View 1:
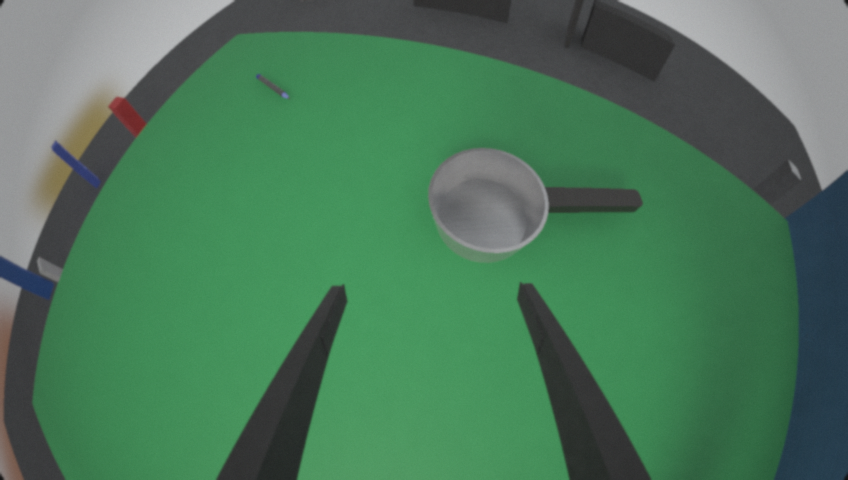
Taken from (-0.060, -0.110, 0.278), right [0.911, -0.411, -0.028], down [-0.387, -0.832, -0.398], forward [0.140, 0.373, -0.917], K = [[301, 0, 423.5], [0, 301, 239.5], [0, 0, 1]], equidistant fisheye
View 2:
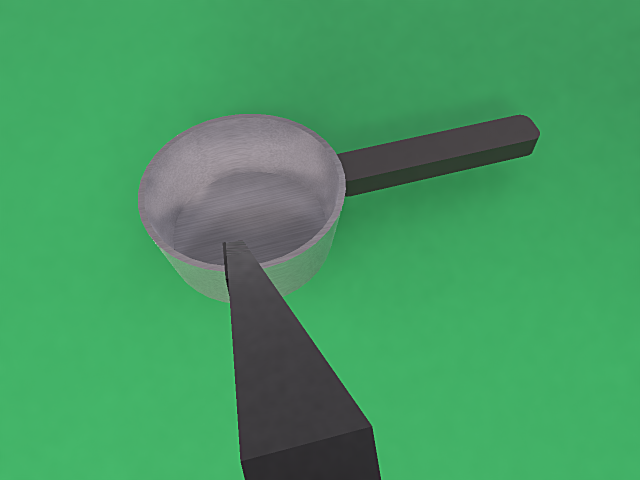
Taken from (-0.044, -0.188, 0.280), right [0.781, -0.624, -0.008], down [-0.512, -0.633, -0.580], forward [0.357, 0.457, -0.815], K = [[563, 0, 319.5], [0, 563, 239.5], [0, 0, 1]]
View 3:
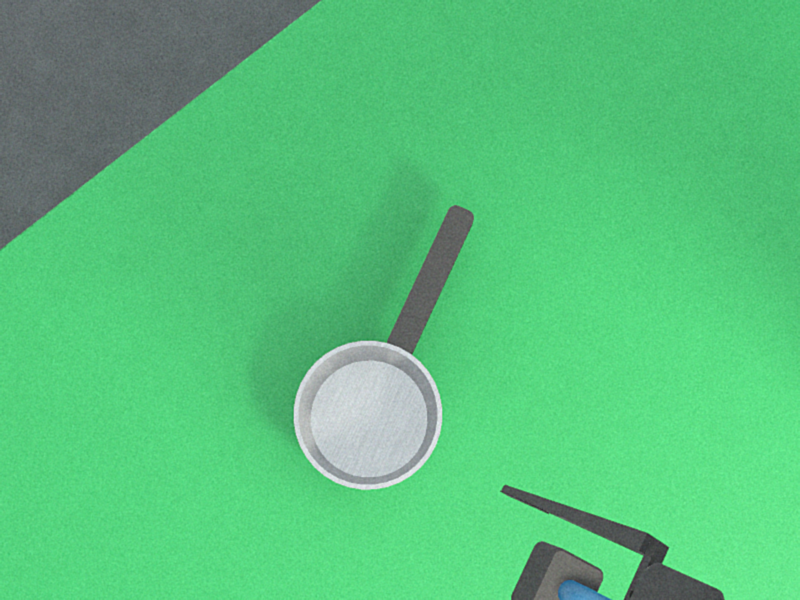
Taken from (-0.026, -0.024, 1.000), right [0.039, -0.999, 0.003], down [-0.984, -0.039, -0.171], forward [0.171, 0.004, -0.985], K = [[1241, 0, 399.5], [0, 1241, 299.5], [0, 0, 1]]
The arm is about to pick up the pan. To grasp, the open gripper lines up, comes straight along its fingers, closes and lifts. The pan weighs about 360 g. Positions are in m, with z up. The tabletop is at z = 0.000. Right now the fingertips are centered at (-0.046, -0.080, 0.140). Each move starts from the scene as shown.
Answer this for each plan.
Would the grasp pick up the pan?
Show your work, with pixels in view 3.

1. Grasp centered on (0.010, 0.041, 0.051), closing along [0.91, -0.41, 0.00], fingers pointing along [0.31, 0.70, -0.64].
Open fingertips: (287, 513) and (337, 414)
Their height above the table: 0.051 m
Way in: clear.
Between the pads: nothing. They close 0.003 m to the side of it.
Answer: No

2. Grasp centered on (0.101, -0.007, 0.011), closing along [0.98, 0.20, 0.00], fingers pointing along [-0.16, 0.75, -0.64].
Open fingertips: (372, 303) and (389, 404)
Their height above the table: 0.011 m
Way in: a finger hits the pan at (427, 287).
Answer: No
